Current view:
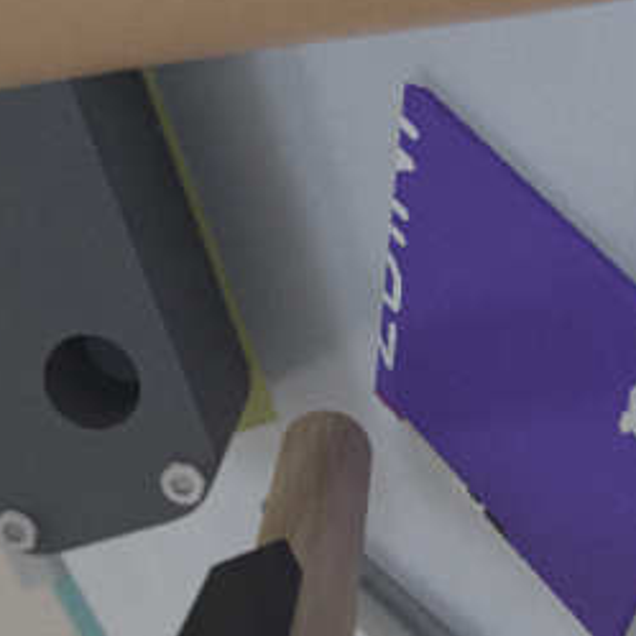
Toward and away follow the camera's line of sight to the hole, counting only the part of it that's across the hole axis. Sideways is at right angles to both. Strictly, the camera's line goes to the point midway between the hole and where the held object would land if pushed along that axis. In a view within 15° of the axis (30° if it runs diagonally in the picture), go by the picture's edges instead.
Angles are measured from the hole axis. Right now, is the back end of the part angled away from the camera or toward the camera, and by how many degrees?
Away from the camera, 5 degrees
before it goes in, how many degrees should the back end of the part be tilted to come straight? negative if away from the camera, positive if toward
+5°
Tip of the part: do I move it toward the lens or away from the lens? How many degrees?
Away from the lens, 5°
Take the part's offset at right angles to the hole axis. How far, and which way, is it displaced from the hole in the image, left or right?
32.1 mm right
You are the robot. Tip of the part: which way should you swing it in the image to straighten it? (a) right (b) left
a
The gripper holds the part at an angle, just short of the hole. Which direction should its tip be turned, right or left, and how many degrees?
Right, 2 degrees
